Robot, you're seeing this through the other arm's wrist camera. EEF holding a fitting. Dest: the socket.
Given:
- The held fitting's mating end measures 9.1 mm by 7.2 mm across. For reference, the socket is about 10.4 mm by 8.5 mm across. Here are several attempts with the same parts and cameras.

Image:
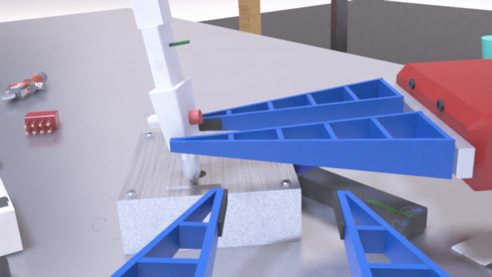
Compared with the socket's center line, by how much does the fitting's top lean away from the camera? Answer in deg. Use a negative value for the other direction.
5
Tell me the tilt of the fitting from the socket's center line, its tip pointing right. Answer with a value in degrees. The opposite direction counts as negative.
8
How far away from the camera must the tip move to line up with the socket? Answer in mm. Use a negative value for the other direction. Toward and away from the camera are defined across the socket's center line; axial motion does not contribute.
8.2
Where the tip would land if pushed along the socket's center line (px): (194, 181)

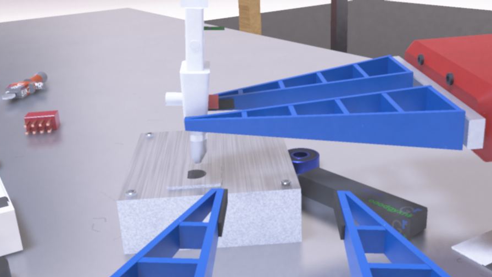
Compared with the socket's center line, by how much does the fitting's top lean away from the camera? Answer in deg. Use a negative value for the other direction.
0
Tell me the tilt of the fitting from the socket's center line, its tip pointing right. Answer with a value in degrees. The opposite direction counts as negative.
-4
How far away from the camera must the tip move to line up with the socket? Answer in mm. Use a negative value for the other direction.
-0.2
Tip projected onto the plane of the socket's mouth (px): (197, 173)

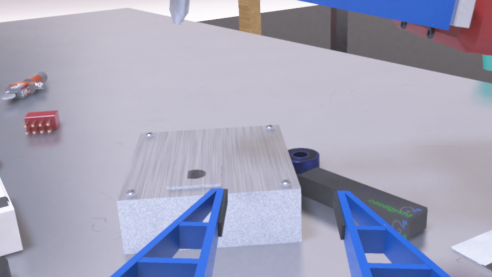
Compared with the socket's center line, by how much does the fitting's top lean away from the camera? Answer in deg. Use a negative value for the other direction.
2
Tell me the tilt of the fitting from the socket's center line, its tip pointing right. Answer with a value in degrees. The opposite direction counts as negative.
-10
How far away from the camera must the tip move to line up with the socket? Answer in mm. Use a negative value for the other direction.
-10.9
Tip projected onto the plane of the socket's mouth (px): (189, 165)

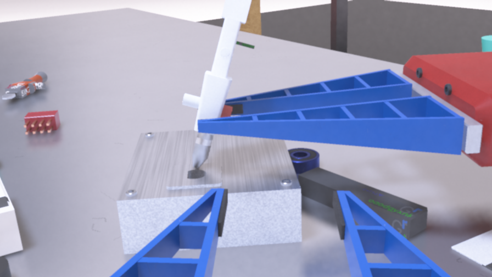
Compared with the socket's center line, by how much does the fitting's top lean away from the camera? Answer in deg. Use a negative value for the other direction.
9
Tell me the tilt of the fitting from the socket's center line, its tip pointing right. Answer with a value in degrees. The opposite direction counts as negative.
-19
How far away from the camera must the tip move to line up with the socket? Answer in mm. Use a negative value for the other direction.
-6.6
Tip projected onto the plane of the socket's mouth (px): (195, 168)

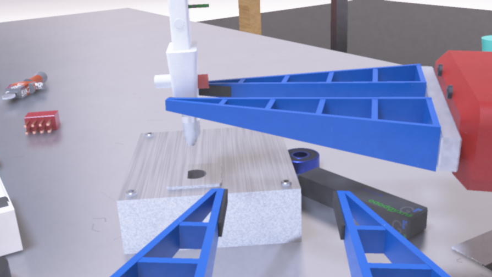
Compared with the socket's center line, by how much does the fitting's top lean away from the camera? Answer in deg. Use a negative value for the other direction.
0
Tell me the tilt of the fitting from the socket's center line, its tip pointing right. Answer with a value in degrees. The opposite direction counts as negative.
0
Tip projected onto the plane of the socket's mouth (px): (193, 174)

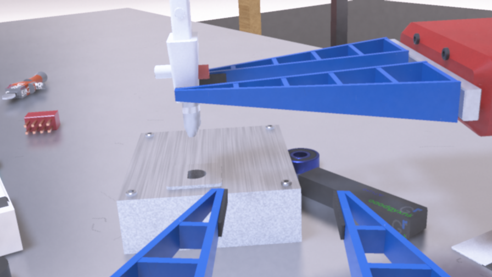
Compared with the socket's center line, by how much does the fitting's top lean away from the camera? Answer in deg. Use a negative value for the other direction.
0
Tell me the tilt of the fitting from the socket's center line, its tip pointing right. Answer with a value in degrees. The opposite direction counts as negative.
0
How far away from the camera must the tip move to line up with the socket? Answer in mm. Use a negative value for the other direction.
0.0
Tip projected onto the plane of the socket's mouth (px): (194, 174)

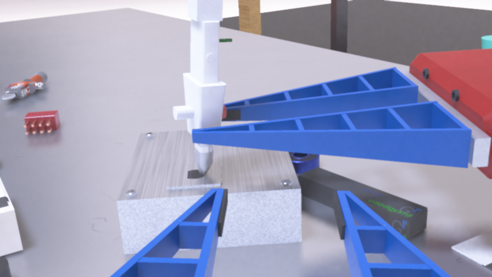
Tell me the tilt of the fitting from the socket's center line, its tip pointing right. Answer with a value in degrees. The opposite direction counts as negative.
-5
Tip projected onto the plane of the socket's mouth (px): (202, 173)
